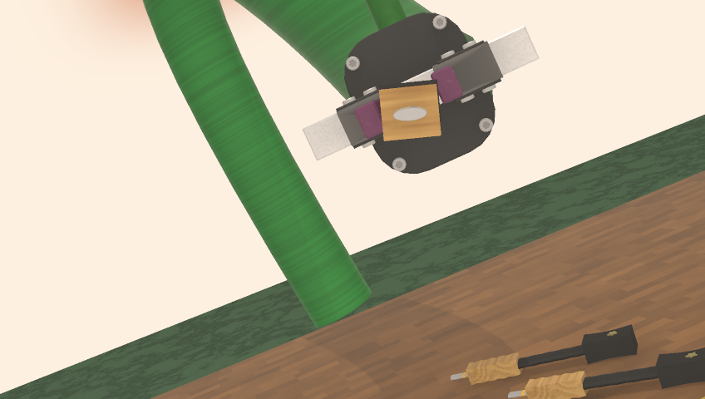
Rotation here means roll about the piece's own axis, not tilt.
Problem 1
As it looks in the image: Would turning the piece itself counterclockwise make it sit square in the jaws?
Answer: yes
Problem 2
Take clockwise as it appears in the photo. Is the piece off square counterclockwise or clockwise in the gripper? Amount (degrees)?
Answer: clockwise, 19 degrees
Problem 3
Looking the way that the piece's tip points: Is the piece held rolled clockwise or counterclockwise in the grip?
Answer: counterclockwise
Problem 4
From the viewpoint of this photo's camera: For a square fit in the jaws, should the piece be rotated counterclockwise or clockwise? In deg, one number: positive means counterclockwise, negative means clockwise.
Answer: +19
